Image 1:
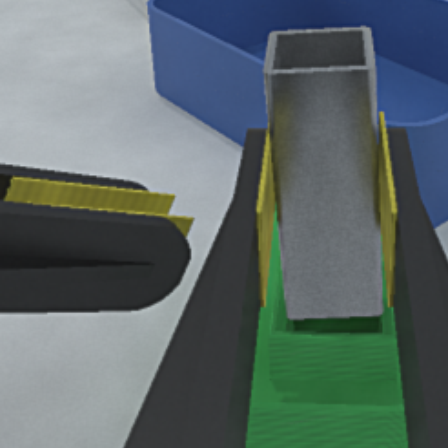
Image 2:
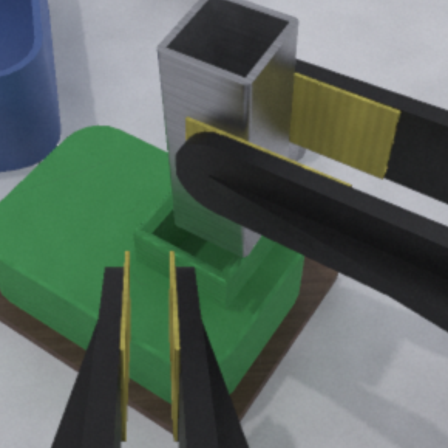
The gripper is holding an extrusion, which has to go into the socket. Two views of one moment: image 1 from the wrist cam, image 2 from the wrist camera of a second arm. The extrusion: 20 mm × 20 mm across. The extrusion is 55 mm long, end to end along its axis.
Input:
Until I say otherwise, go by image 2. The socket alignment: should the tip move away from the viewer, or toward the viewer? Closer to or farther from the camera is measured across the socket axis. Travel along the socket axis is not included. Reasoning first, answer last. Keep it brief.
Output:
Image 2: tip at (229, 211), socket at (209, 219)
Image 1: tip at (334, 285), socket at (335, 293)
Let g be the gap along the axis, d the offset away from image 2's camera, and s the offset to the right in image 2
s ≈ 5.0 mm
In image 2 it looks 1.9 mm out along the axis: 0.62 g + 0.78 d - 0.02 s = 1.9
In image 1 it looks -0.2 mm across the axis (right is positive): 0.86 d + 0.51 s = -0.2
Solving: g = 7.2 mm, d = -3.2 mm
Final answer: away
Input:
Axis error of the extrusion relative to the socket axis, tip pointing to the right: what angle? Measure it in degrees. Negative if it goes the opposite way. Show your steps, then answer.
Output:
Tip at (229, 211)
50 mm back along its center line: (228, 54)
If it were straight, that would be at (234, 46)
The difference has a component of 6.1 px to the left
At about 5.25 px/mm, that's 6.1 / 5.25 = 1.2 mm
Its top leans asin(1.2 / 50) = 1° that way, so its tip points to the right
Final answer: 1
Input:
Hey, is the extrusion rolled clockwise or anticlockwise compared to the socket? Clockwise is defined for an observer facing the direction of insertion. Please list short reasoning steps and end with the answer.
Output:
Across its tip, its midline runs from (194, 194) to (266, 228)
Matched to the socket, that would run from (194, 193) to (265, 229)
So it's rolled about 2° anticlockwise
Final answer: anticlockwise
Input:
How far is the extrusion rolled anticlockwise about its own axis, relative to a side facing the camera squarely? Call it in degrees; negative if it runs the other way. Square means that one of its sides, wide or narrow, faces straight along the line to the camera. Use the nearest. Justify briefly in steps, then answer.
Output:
Across its tip, its midline runs from (194, 194) to (266, 228)
Square to the camera, that would run from (187, 211) to (271, 210)
So it's rolled about 30° clockwise
Final answer: -30
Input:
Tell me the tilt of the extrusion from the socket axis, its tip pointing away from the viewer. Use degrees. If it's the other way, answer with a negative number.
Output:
3
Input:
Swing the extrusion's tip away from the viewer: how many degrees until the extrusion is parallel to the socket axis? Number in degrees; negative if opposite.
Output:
-3
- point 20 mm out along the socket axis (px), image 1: (335, 219)
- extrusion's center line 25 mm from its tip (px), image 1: (328, 185)
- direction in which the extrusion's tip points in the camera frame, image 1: [0.06, 0.91, 0.41]
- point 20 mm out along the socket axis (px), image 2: (208, 165)
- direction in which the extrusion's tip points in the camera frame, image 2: [0.09, 0.60, 0.80]
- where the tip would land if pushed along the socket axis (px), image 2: (229, 229)
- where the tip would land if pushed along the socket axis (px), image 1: (334, 311)
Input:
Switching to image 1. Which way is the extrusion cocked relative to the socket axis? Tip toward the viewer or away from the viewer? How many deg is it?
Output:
0°
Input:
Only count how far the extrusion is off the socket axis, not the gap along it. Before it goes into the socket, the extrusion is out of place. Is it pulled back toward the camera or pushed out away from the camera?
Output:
Pulled back
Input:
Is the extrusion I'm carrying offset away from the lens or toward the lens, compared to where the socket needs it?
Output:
It's offset toward the lens.
